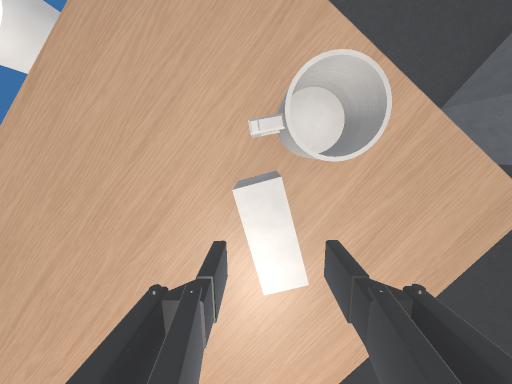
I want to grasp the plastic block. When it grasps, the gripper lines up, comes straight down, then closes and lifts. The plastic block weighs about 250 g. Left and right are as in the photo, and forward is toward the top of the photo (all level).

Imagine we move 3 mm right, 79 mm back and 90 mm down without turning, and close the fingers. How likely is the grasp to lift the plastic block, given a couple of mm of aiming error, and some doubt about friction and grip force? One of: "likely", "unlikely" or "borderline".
unlikely
